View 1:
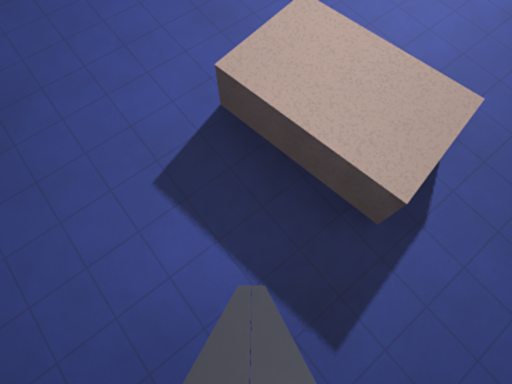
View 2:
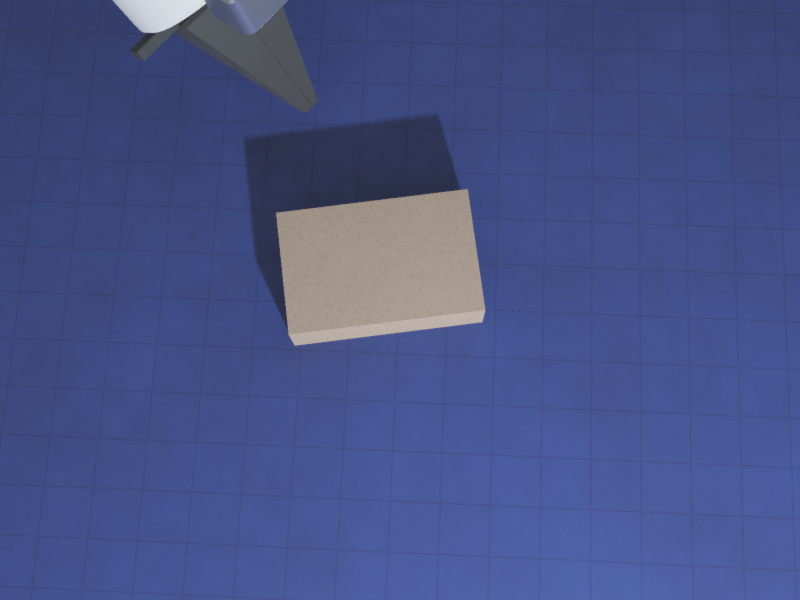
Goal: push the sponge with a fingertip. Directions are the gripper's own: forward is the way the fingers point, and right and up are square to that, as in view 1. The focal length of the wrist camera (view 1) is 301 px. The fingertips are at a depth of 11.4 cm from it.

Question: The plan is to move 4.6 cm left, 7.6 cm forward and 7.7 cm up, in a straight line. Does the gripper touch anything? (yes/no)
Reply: no

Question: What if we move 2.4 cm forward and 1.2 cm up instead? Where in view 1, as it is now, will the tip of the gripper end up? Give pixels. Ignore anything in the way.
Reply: [252, 230]
